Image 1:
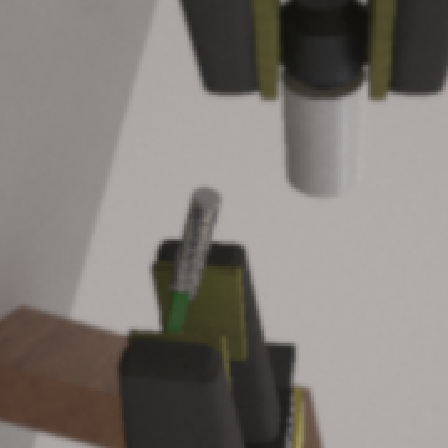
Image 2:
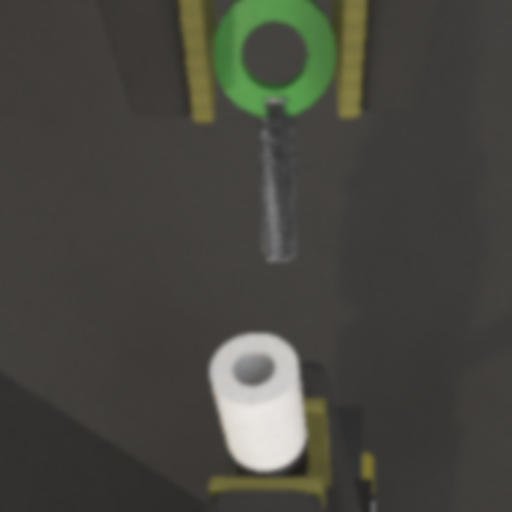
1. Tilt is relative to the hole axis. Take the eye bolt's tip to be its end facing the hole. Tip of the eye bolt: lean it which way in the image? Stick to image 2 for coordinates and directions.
Right

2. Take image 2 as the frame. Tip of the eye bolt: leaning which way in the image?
Left

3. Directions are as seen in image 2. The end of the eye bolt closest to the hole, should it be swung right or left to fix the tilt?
It should be swung right.

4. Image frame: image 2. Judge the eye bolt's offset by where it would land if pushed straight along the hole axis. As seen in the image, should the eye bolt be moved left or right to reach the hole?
Left

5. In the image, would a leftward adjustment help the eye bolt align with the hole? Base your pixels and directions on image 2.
Yes

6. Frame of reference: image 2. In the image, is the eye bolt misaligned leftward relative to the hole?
No

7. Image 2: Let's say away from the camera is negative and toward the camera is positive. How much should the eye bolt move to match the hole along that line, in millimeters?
+14.5 mm

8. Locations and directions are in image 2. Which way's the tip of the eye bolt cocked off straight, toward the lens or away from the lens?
Toward

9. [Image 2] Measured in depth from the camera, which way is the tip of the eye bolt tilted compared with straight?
Toward the camera
